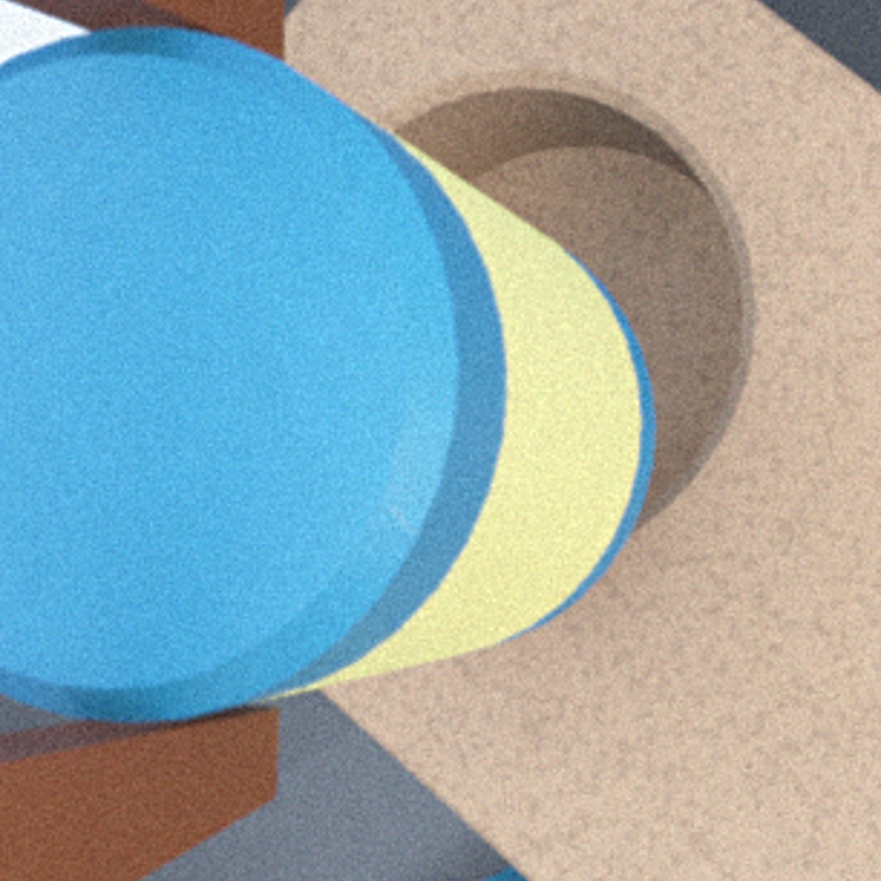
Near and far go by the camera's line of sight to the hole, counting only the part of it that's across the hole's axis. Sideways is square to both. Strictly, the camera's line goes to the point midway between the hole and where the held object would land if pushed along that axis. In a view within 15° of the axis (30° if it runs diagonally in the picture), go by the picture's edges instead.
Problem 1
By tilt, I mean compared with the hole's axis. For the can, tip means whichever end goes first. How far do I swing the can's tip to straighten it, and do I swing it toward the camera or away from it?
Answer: 2°, toward the camera

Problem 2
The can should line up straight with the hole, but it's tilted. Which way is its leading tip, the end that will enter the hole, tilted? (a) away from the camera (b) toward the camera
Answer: a

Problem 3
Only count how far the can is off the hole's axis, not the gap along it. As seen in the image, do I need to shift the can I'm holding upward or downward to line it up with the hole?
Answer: upward
